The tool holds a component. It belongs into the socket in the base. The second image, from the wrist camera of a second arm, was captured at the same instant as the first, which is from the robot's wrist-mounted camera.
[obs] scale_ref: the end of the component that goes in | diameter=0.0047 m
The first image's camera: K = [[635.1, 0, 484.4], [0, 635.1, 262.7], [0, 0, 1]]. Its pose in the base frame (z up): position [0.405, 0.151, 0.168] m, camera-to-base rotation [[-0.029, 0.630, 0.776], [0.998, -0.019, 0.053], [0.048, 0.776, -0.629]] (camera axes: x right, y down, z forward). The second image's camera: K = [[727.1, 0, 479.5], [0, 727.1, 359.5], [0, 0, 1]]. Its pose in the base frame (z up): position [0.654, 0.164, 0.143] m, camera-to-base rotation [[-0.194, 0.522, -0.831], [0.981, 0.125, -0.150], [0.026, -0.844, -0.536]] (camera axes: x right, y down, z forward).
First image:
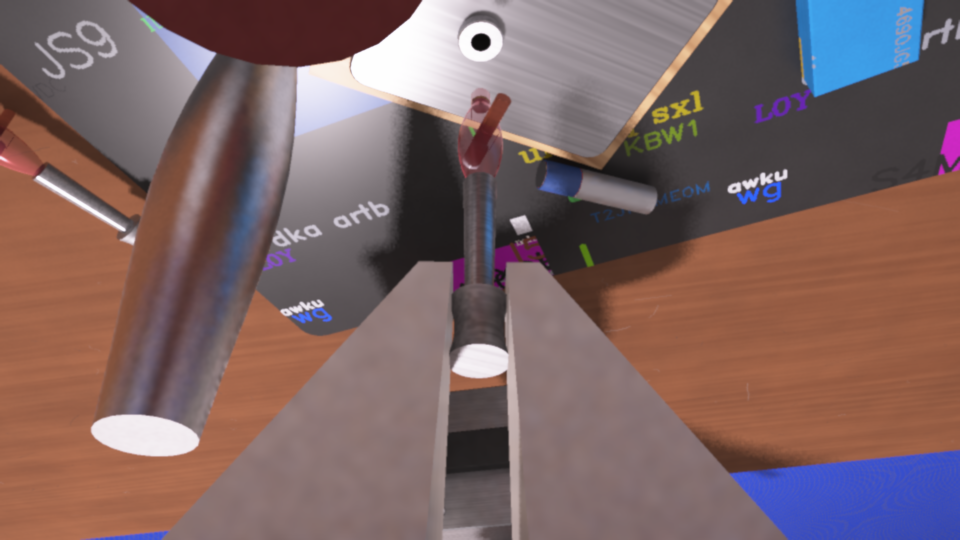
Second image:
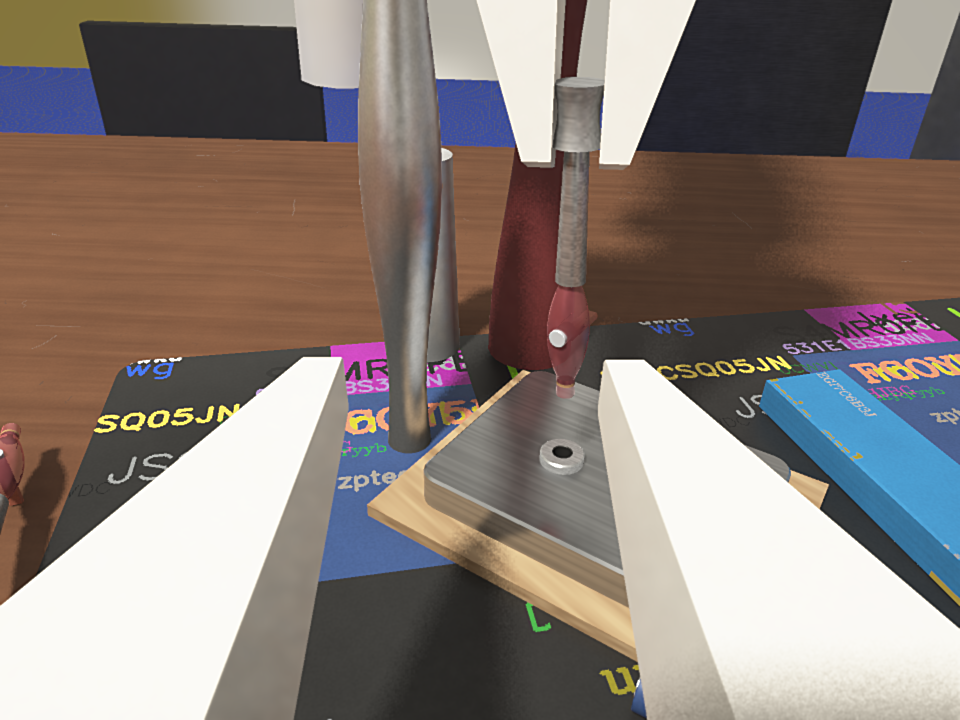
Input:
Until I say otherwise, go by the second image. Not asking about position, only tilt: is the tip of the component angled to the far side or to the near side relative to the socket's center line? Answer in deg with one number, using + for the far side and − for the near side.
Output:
-0.7
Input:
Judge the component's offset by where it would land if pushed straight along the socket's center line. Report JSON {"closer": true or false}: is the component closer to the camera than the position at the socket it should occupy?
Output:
{"closer": true}
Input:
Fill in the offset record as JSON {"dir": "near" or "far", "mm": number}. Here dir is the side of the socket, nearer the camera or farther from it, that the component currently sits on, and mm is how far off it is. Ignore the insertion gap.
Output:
{"dir": "near", "mm": 1.9}
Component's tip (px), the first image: [480, 95]
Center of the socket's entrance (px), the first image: [480, 42]
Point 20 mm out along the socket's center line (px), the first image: [484, 88]
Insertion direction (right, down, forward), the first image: [-0.05, -0.78, 0.63]
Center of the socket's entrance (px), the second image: [562, 451]
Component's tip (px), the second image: [565, 393]
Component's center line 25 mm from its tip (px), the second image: [569, 306]
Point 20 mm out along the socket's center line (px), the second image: [569, 391]
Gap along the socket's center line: 20.4 mm
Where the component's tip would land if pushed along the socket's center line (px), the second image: [558, 455]
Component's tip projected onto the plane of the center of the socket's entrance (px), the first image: [477, 48]
